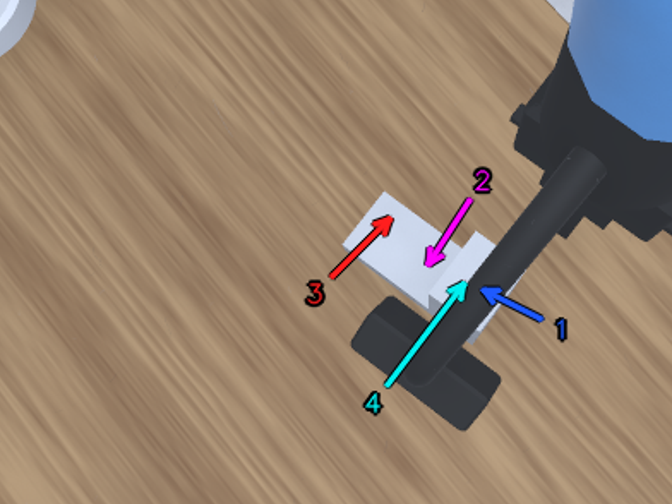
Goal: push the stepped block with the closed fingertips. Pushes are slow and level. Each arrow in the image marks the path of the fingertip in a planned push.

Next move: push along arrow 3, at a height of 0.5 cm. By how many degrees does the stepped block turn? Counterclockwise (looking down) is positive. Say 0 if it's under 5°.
-35
